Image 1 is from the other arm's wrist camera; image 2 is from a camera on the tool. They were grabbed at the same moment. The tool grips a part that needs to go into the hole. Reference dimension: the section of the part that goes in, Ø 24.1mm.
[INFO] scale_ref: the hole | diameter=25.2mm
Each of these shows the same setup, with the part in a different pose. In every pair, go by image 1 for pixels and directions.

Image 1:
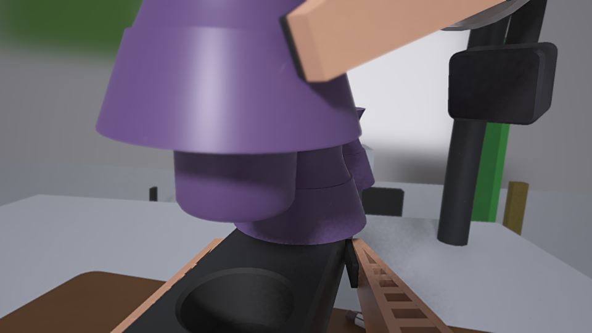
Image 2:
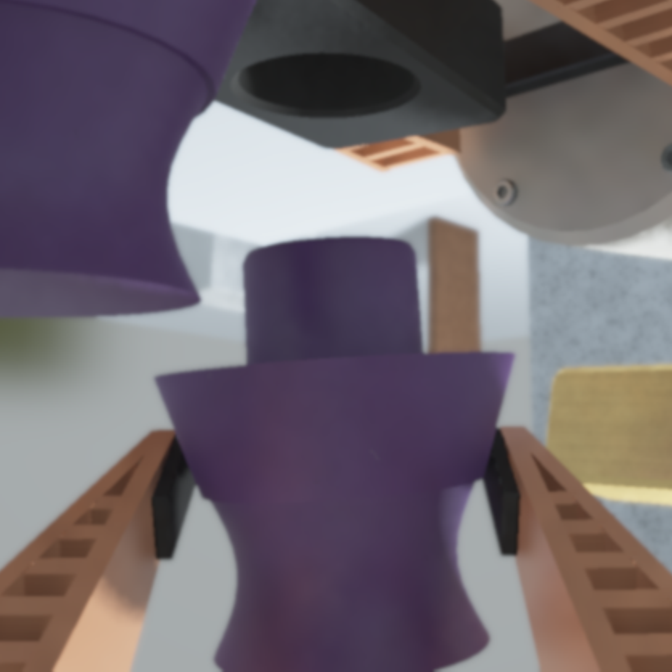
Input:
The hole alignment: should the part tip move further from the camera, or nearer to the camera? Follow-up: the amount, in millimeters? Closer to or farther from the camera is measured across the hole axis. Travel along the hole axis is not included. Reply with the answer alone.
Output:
0 mm

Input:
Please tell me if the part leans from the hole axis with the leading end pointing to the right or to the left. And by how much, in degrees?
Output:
left, 2 degrees
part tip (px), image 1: [236, 198]
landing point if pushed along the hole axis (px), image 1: [239, 299]

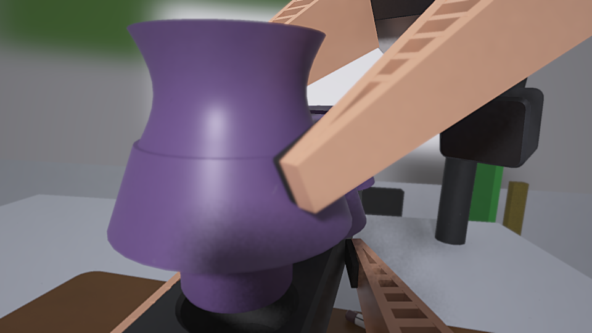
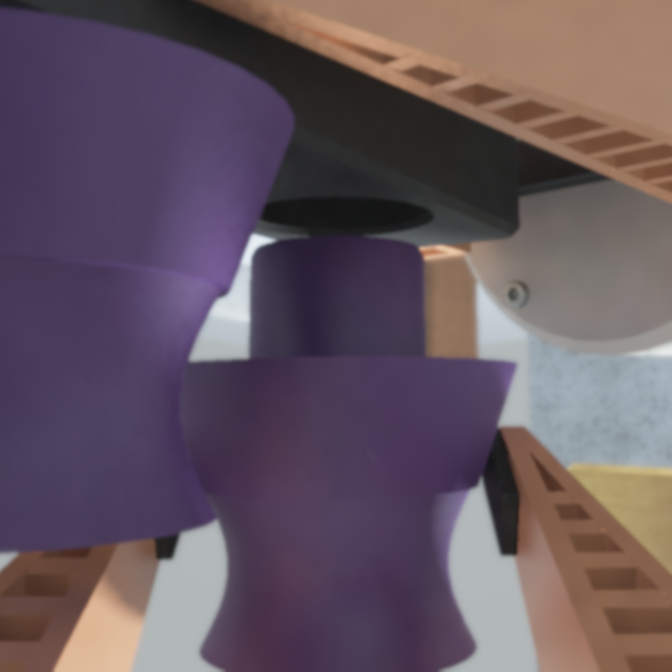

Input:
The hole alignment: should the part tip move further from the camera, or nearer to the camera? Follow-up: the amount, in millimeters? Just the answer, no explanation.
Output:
0 mm

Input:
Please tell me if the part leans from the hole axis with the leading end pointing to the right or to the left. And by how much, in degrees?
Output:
0 degrees
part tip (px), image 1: [238, 280]
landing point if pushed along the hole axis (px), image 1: [238, 298]
